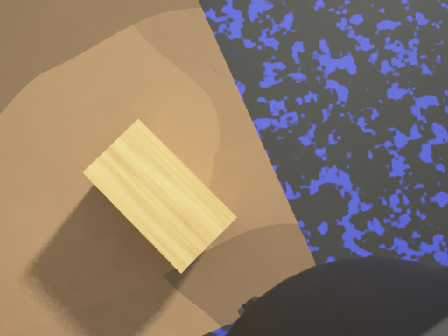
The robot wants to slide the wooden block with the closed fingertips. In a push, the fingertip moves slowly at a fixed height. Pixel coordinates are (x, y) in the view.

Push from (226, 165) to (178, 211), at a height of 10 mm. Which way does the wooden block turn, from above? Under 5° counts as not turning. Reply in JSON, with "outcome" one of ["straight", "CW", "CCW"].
{"outcome": "CW"}
